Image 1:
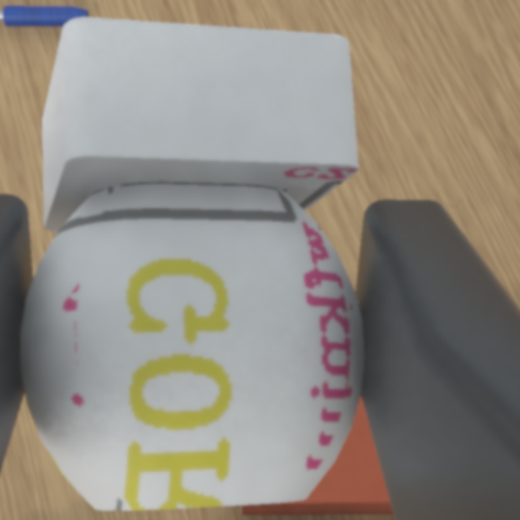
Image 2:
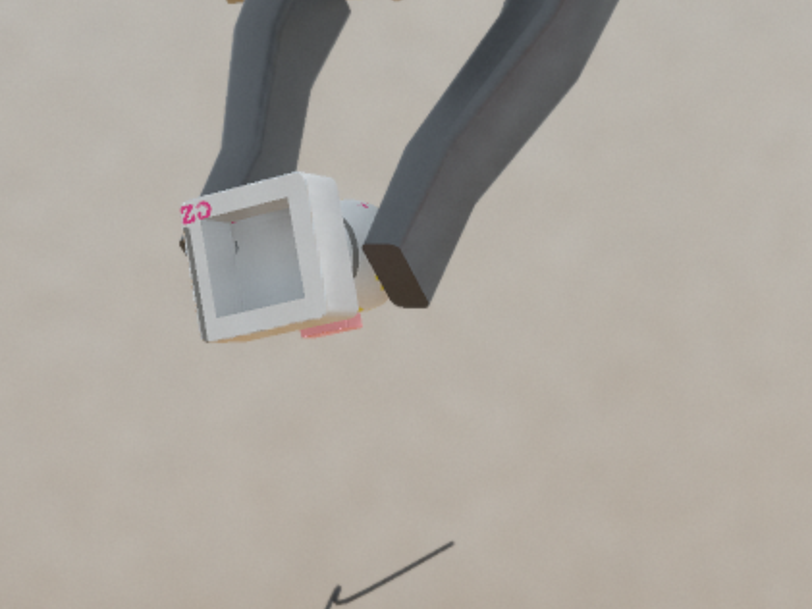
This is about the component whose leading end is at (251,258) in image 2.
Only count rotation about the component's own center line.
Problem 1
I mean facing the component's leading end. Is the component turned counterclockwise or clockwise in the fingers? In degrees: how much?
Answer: Counterclockwise, 13 degrees
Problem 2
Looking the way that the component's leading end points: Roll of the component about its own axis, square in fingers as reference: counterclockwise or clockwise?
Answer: Clockwise
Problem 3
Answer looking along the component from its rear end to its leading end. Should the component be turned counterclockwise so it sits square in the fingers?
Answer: Yes
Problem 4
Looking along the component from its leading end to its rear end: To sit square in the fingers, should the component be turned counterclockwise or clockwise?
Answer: Clockwise
